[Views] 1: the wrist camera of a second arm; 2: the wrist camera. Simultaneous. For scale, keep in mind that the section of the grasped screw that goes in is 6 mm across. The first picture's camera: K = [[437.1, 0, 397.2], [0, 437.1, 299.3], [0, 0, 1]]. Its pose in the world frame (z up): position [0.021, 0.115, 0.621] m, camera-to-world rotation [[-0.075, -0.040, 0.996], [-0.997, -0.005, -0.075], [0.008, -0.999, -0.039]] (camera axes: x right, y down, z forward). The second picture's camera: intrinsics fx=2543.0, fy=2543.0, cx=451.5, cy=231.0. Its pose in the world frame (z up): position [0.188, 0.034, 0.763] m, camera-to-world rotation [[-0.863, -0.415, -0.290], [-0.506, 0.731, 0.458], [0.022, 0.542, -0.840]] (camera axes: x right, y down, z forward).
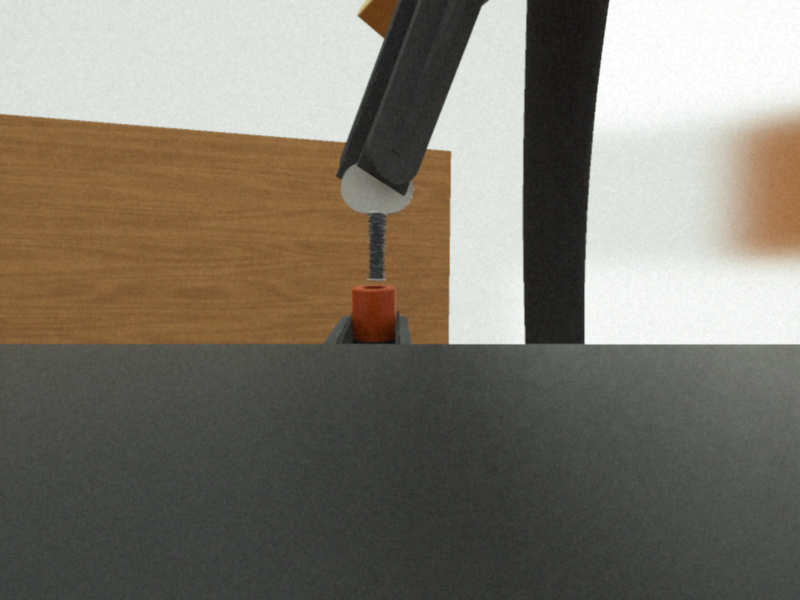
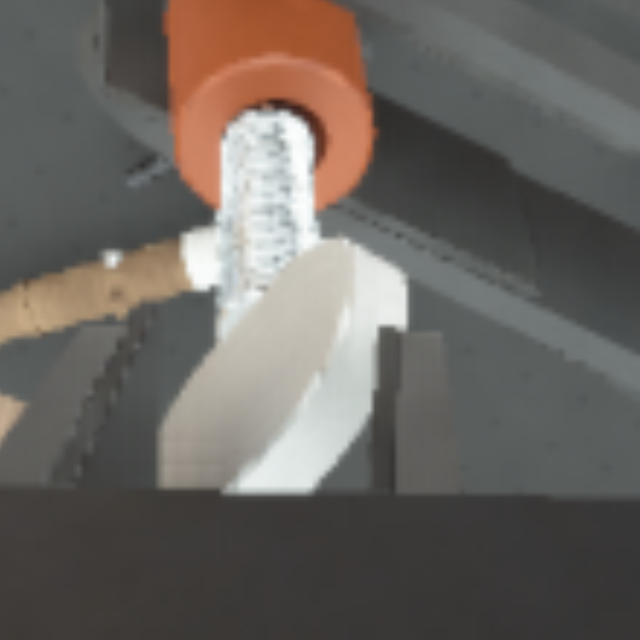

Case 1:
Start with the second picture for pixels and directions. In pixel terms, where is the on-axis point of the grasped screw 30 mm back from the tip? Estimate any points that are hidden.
(267, 436)
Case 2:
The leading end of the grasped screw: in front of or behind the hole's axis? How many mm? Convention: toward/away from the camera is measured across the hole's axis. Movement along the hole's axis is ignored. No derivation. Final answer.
In front, 1 mm
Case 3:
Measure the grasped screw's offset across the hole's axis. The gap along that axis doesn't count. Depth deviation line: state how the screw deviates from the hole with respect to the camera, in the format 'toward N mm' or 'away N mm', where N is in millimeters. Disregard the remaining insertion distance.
toward 1 mm
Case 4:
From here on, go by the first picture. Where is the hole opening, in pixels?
(374, 287)
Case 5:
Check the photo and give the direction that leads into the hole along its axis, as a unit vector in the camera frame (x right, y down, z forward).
[0.00, 0.99, 0.16]
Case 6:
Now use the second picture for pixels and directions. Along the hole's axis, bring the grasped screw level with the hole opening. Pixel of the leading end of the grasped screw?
(265, 128)
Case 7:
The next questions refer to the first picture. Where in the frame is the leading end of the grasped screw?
(376, 280)
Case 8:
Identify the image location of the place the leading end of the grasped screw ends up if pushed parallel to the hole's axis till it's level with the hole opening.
(376, 286)
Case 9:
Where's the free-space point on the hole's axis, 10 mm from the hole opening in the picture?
(373, 253)
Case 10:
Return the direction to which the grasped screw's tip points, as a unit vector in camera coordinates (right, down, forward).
[-0.01, 1.00, 0.08]
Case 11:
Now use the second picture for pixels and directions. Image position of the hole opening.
(274, 143)
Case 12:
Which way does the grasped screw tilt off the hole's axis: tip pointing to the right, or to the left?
Right
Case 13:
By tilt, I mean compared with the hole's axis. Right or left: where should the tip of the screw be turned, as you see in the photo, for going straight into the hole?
left
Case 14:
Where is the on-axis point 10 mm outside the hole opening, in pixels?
(285, 235)
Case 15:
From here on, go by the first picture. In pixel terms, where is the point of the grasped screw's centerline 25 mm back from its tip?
(377, 196)
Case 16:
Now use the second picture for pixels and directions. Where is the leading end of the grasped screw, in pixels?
(267, 145)
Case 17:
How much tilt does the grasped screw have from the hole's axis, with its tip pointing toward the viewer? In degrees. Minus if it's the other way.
-3
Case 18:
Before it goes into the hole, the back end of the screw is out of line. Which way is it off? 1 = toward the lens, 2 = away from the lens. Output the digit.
1
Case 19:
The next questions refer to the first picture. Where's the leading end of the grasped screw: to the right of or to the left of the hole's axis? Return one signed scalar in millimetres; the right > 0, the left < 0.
+1
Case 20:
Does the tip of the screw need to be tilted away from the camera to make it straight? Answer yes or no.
yes
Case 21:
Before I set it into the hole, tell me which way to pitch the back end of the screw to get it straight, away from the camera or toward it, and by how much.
Toward the camera by 5°
